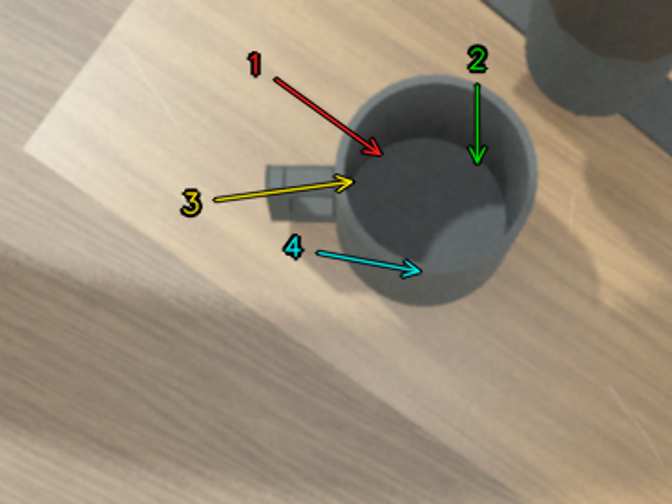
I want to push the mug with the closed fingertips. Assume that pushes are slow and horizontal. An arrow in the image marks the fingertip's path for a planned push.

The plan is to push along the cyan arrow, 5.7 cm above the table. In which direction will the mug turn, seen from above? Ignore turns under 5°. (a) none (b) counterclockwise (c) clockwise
b
